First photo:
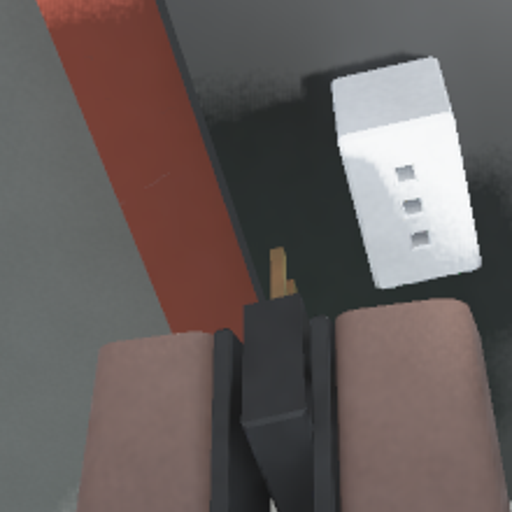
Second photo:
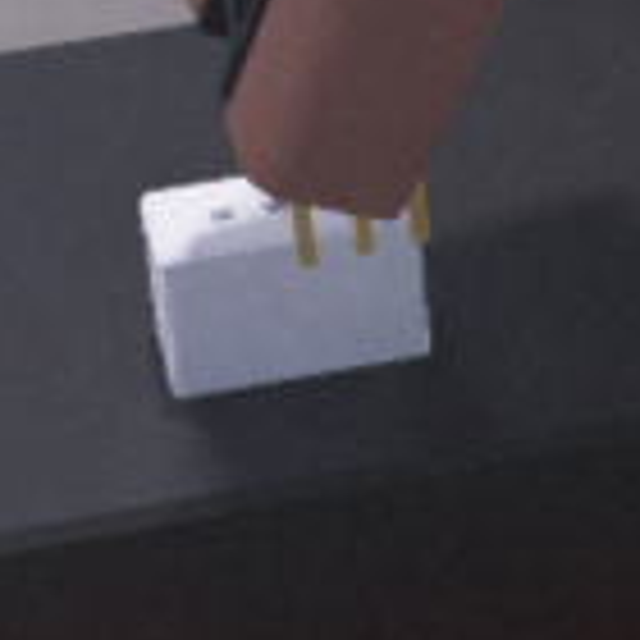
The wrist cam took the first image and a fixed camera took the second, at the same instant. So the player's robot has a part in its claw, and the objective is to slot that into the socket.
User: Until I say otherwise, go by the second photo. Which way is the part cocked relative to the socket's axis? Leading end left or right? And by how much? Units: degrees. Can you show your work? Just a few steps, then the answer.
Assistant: Leading end at (364, 250)
10 mm back along its center line: (343, 103)
If it were straight, that would be at (350, 102)
The difference has a component of 6.7 px left
At about 16.93 px/mm, that's 6.7 / 16.93 = 0.4 mm
Its back end leans asin(0.4 / 10) = 2° that way, so its leading end points right
Final answer: 2° right
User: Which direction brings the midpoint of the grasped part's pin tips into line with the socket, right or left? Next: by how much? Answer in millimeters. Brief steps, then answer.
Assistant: Leading end at (364, 250), socket at (277, 204)
Gap along the axis ≈ 2.1 mm
Pushed straight in, it lands at (368, 280)
Its miss has a component of 81.6 px right
Scale that way ≈ 16.14 px/mm
Offset = 81.6 / 16.14 = 5.1 mm
Final answer: 5.1 mm left
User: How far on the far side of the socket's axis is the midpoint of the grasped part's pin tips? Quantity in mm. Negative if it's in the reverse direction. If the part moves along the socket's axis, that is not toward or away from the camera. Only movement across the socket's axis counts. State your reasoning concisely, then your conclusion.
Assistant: The second photo: leading end at (364, 250), socket at (277, 204)
The first photo: leading end at (289, 285), socket at (413, 208)
Let g be the gap along the axis, d the offset away from the second photo's camera, and s the offset to the right in the second photo
s ≈ 5.1 mm
In the second photo it looks -3.4 mm out along the axis: 0.89 g + 0.46 d - 0.01 s = -3.4
In the first photo it looks -11.7 mm across the axis (right is positive): 1.0 d - 0.1 s = -11.7
Solving: g = 2.0 mm, d = -11.2 mm
Final answer: -11.2
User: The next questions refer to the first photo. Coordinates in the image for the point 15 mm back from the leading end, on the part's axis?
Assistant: (293, 403)
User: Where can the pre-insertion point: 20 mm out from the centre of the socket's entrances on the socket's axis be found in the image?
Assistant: (445, 369)
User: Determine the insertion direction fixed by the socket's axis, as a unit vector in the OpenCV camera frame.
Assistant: [-0.05, -0.59, 0.81]
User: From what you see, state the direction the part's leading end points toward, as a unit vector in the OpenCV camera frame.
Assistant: [-0.05, -0.55, 0.83]
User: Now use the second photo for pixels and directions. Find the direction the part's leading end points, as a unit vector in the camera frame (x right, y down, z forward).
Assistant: [0.09, 0.90, 0.43]
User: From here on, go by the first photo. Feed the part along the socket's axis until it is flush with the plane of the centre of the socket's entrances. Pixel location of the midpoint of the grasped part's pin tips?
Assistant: (288, 270)
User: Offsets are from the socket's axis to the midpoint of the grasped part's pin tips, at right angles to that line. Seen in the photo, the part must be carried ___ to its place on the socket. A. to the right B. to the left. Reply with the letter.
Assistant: A
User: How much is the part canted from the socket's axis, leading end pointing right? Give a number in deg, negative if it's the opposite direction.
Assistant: 0
